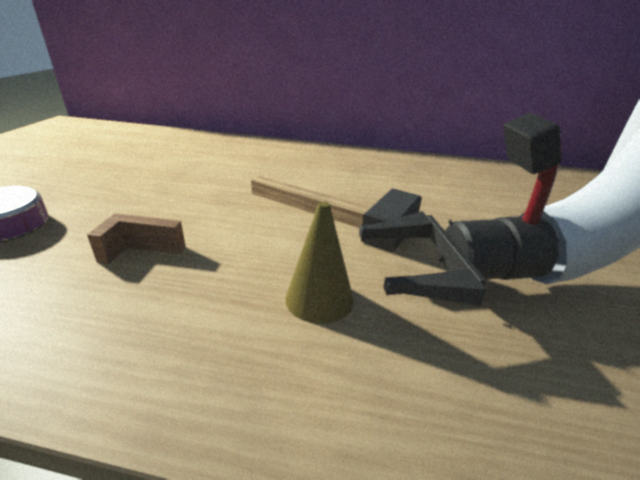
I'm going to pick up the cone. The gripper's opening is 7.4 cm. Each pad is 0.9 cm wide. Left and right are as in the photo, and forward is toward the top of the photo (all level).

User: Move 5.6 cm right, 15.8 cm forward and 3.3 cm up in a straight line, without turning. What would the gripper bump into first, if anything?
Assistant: Nothing
